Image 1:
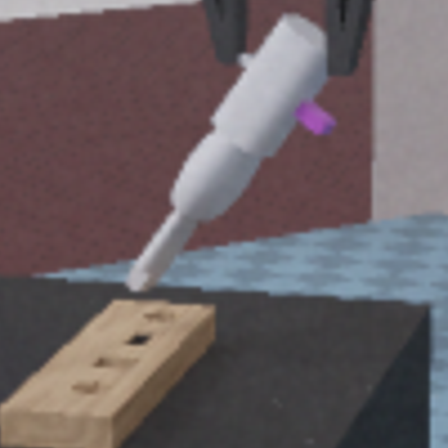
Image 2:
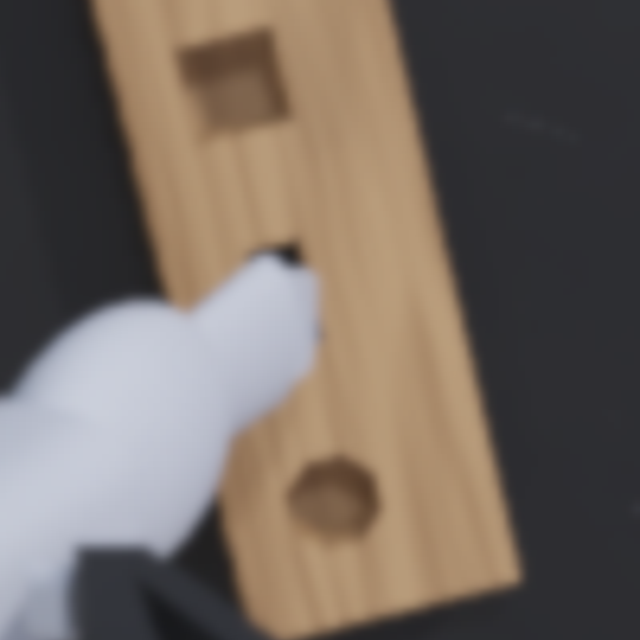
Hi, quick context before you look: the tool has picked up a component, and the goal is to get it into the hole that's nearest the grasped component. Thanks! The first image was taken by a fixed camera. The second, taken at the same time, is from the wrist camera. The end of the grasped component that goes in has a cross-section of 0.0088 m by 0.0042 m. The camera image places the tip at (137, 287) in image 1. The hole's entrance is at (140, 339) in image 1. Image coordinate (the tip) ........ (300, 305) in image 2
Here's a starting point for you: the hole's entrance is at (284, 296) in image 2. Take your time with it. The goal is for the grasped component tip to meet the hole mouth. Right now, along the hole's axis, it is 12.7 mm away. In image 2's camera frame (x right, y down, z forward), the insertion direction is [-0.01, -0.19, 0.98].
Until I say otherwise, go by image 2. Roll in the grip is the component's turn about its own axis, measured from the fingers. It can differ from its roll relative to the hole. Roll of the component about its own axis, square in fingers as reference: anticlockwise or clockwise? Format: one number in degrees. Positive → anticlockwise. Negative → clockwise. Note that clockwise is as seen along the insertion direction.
+3
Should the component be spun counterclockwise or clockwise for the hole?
Counterclockwise
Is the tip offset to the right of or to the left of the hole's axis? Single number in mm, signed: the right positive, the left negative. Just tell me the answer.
0
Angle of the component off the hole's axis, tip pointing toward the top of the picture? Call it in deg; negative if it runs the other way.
+9
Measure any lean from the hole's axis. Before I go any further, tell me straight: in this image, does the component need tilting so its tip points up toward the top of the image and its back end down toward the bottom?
No
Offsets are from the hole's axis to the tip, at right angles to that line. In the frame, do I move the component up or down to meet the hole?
down
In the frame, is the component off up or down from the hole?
up
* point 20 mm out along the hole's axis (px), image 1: (139, 254)
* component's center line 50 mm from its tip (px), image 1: (258, 114)
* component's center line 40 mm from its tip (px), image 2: (70, 481)
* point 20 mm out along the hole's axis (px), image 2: (318, 345)
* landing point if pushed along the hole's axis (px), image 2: (280, 276)
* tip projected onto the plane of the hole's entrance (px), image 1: (137, 341)
